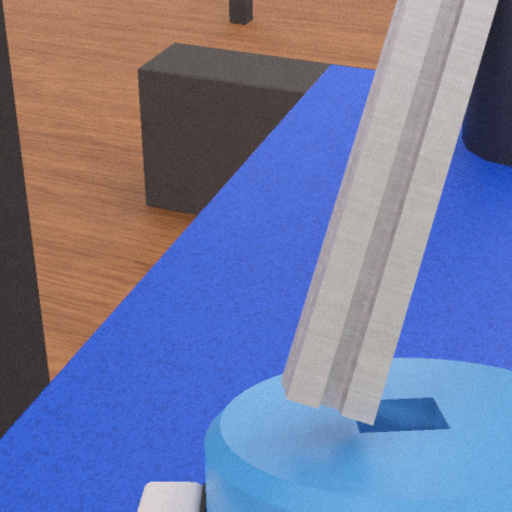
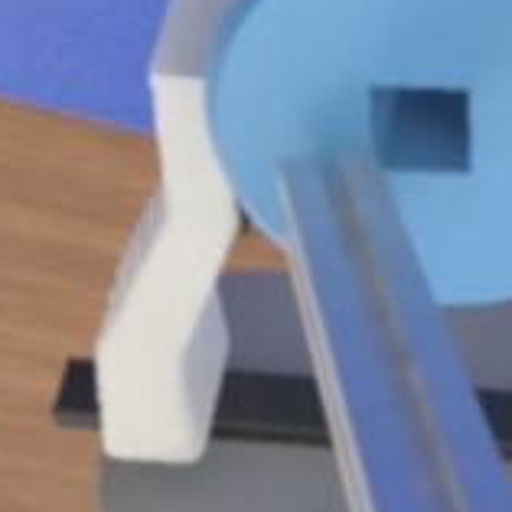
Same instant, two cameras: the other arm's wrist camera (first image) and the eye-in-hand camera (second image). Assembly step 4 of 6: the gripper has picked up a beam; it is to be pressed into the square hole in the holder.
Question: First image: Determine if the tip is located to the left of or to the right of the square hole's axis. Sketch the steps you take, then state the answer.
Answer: Tip at (324, 402), square hole at (398, 414)
Gap along the axis ≈ 4.2 mm
Pushed straight in, it lands at (325, 437)
Its miss has a component of 72.9 px left
Scale that way ≈ 8.44 px/mm
Offset = 72.9 / 8.44 = 8.6 mm
Final answer: Left
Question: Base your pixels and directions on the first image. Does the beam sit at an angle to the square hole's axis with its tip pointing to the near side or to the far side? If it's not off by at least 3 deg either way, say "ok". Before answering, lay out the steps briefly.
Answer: If it were straight, the beam would be seen about 70° from end-on
It's seen about 80° from end-on
Its back end leans 80 - 70 = 10° to the far side, so its tip points to the near side
Final answer: Near side
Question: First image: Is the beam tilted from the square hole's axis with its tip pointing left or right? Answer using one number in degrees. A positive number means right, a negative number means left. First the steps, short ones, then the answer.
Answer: Tip at (324, 402)
30 mm back along its center line: (399, 153)
If it were straight, that would be at (317, 141)
The difference has a component of 81.7 px right
At about 8.66 px/mm, that's 81.7 / 8.66 = 9.4 mm
Its back end leans asin(9.4 / 30) = 18° that way, so its tip points left
Final answer: -18
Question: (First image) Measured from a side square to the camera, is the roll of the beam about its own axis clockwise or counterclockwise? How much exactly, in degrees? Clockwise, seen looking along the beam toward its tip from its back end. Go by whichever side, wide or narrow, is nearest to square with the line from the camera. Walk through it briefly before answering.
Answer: Across its tip, its midline runs from (283, 389) to (366, 414)
Square to the camera, that would run from (283, 388) to (366, 416)
So it's rolled about 10° counterclockwise
Final answer: 10 deg counterclockwise
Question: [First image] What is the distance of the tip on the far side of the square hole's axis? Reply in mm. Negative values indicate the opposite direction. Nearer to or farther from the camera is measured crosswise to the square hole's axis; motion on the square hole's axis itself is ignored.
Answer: -7.2
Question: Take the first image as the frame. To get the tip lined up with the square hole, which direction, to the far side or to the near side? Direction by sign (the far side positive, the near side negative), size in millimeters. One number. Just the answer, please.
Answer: 7.2
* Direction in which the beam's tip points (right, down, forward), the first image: [-0.30, 0.95, -0.10]
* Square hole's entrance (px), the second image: (420, 130)
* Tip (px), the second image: (328, 197)
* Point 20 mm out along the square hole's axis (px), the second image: (389, 237)
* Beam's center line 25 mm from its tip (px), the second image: (365, 310)
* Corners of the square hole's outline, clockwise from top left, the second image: (368, 85), (469, 89), (471, 174), (373, 170)
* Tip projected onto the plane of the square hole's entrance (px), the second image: (336, 175)
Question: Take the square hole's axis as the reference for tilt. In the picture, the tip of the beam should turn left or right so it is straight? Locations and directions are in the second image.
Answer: right
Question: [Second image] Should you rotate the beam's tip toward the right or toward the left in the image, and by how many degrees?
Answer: Toward the right, 16°
